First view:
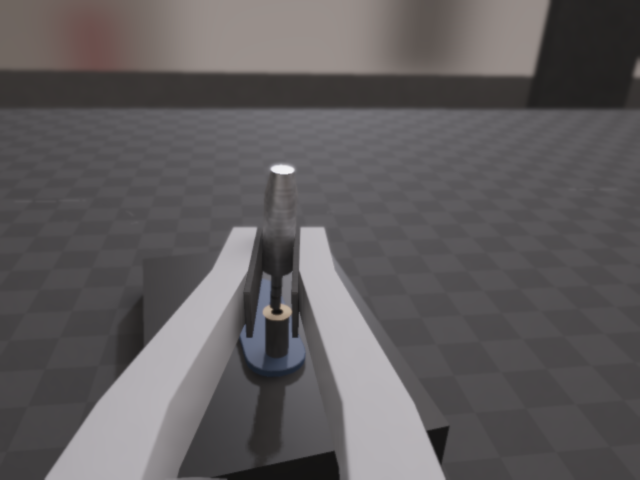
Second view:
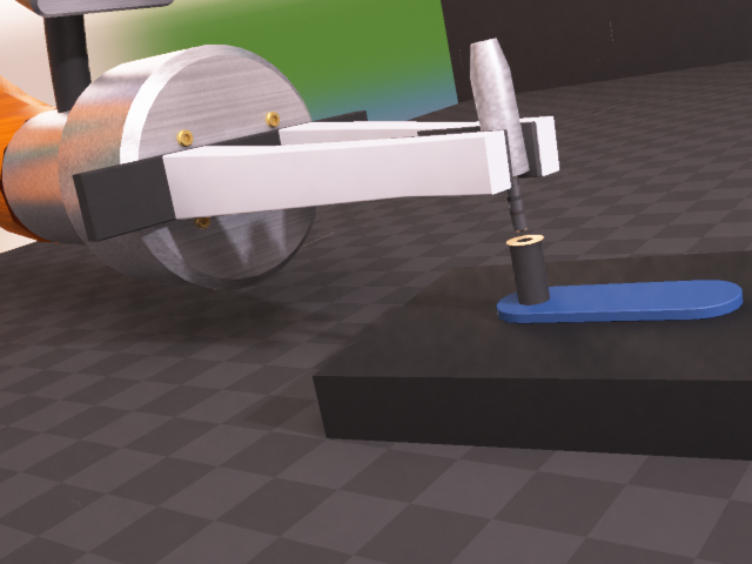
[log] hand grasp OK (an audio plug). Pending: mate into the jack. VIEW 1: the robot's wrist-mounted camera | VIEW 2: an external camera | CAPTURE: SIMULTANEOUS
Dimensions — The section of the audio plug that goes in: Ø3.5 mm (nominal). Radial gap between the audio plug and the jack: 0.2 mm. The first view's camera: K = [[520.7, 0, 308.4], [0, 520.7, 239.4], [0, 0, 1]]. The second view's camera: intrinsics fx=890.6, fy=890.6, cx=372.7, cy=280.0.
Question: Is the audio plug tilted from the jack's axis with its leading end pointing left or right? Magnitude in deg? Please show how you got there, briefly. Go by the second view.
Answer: Leading end at [521, 230]
30 mm back along its center line: [496, 105]
If it were straight, that would be at [501, 104]
The difference has a component of 5.0 px left
At about 4.45 px/mm, that's 5.0 / 4.45 = 1.1 mm
Its top leans asin(1.1 / 30) = 2° that way, so its leading end points right
Answer: Right, 2°
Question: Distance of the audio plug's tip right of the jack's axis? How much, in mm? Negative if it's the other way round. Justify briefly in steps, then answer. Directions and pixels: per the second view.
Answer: Leading end at [521, 230], jack at [524, 240]
Gap along the axis ≈ 2.2 mm
Pushed straight in, it lands at [522, 239]
Its miss has a component of 2.0 px left
Scale that way ≈ 4.28 px/mm
Offset = 2.0 / 4.28 = 0.5 mm
Answer: -0.5
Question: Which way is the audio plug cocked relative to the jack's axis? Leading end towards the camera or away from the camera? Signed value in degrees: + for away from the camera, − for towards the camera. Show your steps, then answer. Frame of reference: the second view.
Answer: If it were straight, the audio plug would be seen about 77° from end-on
It's seen about 76° from end-on
Its top leans 77 - 76 = 1° towards the camera, so its leading end points away from the camera
Answer: +1
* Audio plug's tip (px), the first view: [275, 307]
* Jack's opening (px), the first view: [277, 311]
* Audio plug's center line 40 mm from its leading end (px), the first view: [281, 185]
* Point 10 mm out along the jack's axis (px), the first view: [277, 284]
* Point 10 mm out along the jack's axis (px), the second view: [518, 199]
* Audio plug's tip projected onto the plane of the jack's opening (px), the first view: [275, 313]
